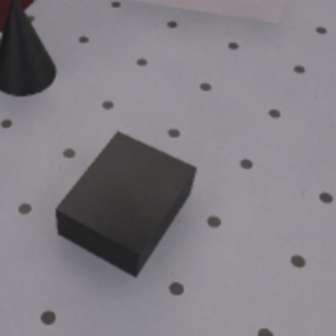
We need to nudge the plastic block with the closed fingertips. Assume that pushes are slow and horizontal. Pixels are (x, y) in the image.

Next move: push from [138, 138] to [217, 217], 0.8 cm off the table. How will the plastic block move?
It slides, and turns clockwise by about 20° (seen from above).
